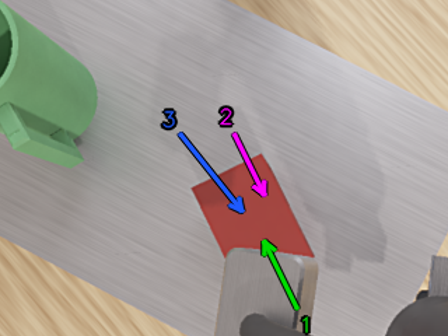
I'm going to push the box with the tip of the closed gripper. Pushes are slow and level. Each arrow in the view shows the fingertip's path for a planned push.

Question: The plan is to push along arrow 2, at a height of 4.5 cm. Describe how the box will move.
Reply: It slides, and turns clockwise by about 25° (seen from above).
